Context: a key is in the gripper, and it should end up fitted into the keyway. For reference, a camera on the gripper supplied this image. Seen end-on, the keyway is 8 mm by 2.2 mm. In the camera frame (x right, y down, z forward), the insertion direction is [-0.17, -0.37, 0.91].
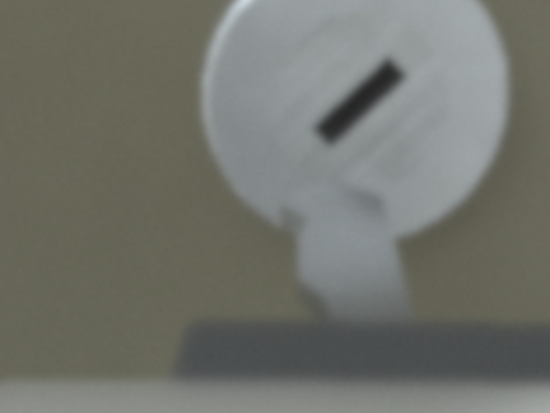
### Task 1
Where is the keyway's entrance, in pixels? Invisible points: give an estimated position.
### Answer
x=359, y=102

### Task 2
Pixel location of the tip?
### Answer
x=325, y=194

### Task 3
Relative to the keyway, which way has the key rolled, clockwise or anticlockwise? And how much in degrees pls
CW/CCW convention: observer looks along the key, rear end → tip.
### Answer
41° clockwise

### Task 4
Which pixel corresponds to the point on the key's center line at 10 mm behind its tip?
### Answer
x=338, y=258

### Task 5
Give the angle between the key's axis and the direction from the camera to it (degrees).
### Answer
26

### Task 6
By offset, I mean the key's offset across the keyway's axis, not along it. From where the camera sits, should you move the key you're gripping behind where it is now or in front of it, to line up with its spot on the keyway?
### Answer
In front

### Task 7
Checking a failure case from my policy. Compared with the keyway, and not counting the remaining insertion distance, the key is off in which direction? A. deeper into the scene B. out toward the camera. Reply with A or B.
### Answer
A

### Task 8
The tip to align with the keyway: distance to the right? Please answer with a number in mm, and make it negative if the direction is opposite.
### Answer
4.8

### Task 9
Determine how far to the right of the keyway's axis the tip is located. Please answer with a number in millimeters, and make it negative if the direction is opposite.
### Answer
-4.8

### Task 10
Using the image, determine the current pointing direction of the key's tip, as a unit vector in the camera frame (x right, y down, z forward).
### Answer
[-0.16, -0.50, 0.85]

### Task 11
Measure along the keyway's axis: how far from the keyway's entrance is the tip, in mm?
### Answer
6.1 mm

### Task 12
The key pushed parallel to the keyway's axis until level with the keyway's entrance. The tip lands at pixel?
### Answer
x=318, y=170

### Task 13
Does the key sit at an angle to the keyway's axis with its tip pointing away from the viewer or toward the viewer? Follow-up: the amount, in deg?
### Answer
7° toward

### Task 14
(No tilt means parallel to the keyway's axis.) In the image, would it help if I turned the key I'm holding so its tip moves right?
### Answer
No

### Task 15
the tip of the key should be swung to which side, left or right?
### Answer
left

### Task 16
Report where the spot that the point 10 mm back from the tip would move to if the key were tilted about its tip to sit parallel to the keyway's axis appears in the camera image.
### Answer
x=340, y=238
